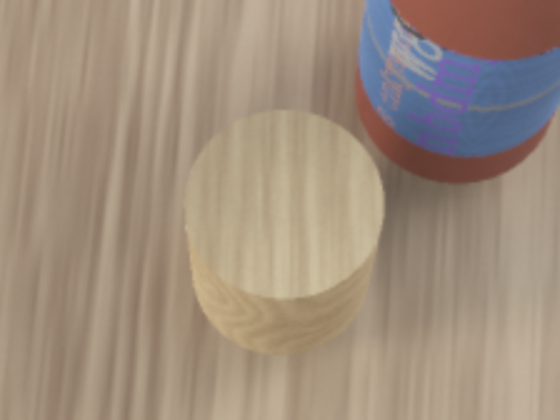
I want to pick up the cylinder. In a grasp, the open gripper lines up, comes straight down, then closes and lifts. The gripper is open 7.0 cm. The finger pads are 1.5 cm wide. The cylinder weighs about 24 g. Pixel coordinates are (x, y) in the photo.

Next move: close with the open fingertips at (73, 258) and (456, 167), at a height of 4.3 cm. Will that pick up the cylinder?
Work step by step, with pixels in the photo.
Way in: clear.
Between the pads: nothing. They close 0.3 cm short of it.
Answer: No.
